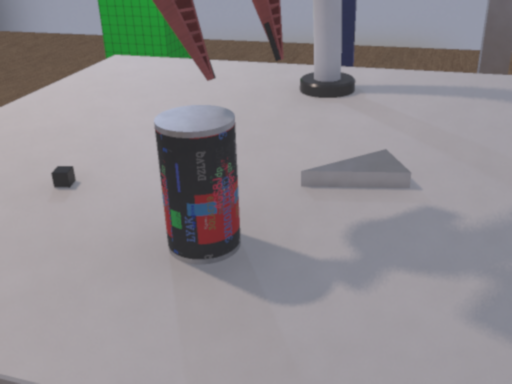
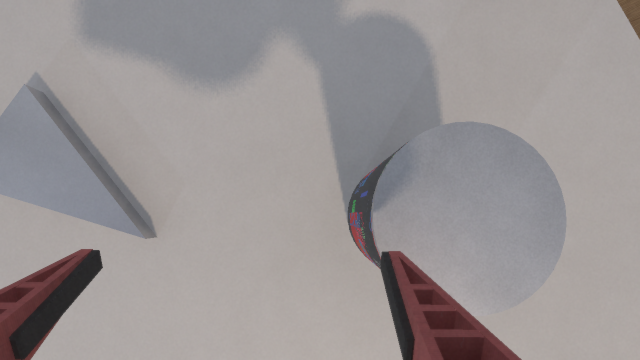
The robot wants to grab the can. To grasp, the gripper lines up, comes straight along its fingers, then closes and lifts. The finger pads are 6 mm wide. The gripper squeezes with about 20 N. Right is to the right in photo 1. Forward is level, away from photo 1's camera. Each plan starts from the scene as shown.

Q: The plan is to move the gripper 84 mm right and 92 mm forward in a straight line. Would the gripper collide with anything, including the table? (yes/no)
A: no

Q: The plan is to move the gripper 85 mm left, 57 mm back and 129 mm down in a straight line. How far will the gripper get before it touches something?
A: About 28 mm

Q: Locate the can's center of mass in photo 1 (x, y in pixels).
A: (199, 184)

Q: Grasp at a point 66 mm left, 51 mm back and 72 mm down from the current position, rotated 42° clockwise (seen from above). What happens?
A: A finger hits the can on the way in.

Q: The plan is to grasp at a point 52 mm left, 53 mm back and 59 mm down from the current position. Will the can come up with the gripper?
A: Yes.

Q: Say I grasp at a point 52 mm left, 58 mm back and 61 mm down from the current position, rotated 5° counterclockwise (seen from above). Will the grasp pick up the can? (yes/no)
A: yes

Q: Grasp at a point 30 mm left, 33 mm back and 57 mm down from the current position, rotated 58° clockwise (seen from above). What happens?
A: It slips out as the fingers close.

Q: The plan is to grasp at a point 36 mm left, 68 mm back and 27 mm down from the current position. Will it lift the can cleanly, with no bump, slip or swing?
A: Yes.

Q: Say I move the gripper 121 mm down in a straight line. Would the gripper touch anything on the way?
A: Yes
